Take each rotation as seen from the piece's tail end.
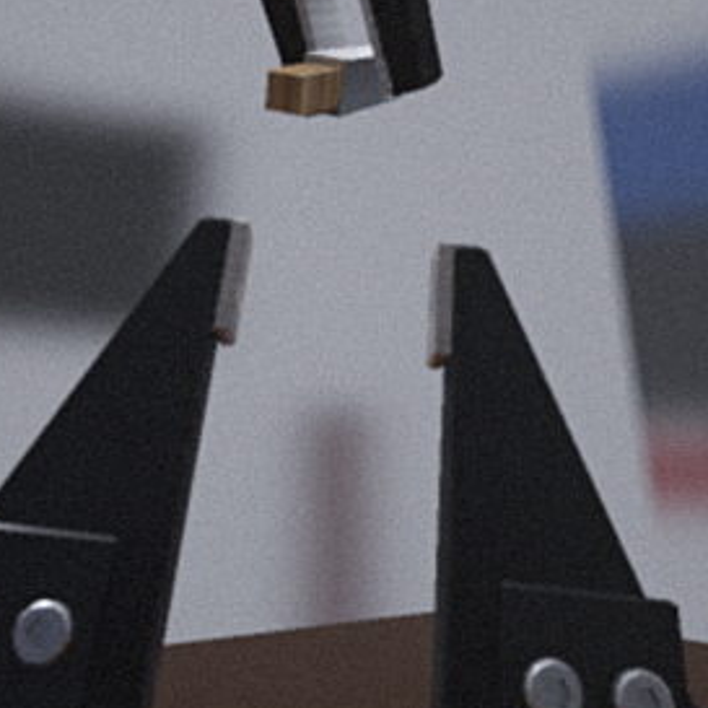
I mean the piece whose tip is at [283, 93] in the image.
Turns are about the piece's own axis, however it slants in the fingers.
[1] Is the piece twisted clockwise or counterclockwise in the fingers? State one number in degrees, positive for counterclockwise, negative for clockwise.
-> 23

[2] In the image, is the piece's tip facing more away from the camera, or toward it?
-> Toward

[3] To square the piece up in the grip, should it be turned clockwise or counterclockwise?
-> Clockwise
